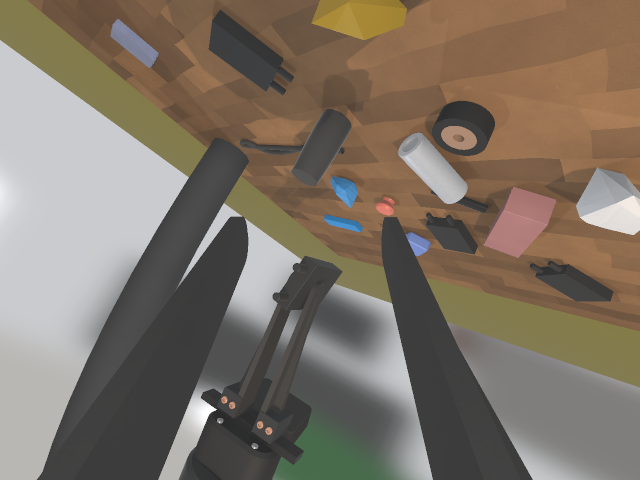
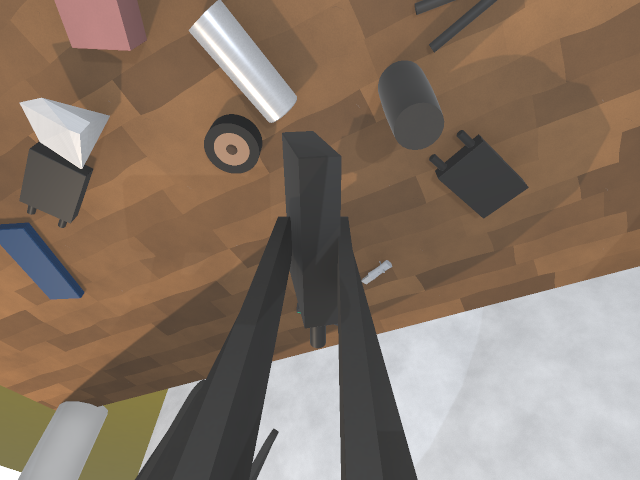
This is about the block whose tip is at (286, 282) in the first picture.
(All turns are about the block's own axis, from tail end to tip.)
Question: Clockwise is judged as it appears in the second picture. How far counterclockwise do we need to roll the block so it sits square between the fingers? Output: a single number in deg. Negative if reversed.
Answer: -14
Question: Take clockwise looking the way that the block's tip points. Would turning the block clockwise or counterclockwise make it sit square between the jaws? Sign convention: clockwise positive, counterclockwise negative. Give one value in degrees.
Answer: +14
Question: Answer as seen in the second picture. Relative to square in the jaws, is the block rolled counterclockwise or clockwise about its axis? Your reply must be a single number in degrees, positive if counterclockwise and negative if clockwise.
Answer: +14
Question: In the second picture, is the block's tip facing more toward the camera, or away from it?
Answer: away
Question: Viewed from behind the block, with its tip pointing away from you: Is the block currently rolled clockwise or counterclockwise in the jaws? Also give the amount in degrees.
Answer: counterclockwise, 14 degrees
